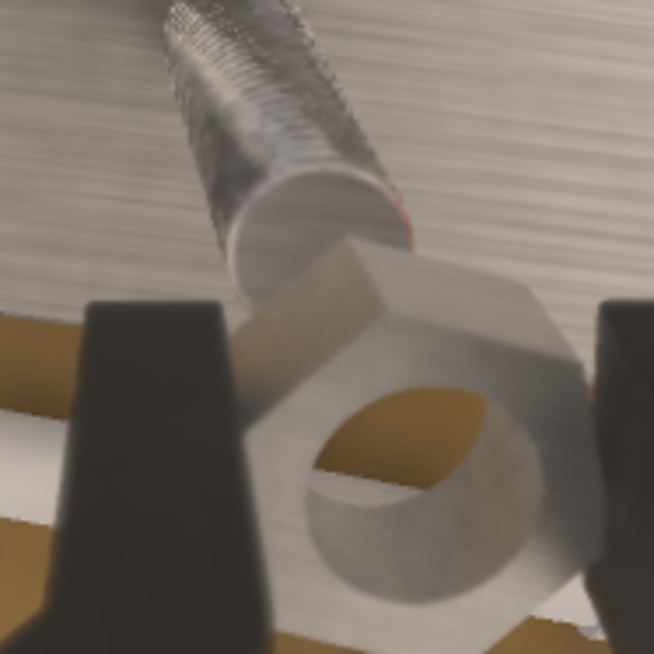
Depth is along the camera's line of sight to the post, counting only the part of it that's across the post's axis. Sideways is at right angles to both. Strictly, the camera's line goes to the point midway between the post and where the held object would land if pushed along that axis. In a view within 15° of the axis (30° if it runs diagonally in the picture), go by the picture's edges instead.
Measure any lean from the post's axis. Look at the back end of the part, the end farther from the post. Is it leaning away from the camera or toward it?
Away

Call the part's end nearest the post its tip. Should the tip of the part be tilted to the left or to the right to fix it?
The tip should be tilted to the right.

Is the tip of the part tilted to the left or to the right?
The tip is tilted to the left.

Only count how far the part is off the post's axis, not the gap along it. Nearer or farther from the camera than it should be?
farther
